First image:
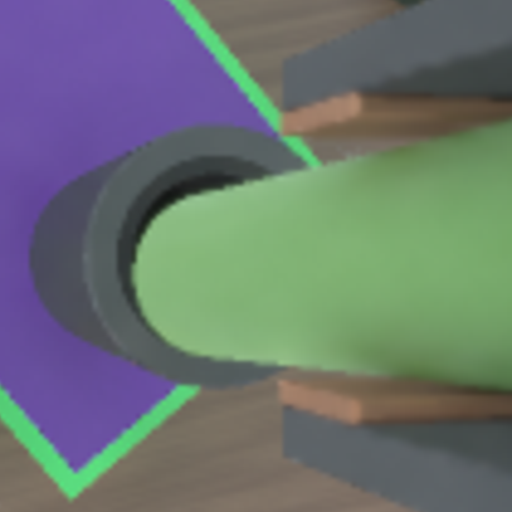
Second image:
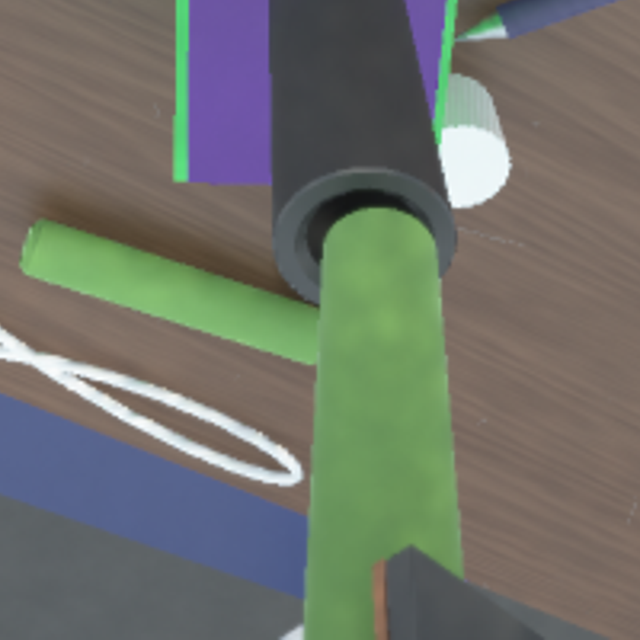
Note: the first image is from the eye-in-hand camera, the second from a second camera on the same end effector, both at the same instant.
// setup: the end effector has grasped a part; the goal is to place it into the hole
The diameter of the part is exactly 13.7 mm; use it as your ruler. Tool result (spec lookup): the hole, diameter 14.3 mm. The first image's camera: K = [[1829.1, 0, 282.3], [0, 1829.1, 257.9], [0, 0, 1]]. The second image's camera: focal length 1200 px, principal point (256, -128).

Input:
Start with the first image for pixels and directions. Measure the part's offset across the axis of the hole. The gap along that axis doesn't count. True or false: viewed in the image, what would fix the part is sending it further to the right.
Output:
True
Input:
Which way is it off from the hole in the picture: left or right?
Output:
Left
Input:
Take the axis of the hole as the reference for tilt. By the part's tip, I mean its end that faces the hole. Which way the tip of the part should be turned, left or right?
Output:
It should be turned to the right.
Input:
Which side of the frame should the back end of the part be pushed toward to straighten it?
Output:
Left
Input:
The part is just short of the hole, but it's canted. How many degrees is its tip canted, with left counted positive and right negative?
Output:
+5°
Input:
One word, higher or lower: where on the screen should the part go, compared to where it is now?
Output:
higher
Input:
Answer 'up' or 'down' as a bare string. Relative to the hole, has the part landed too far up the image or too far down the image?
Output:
down
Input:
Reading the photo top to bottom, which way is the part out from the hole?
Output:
Toward the bottom
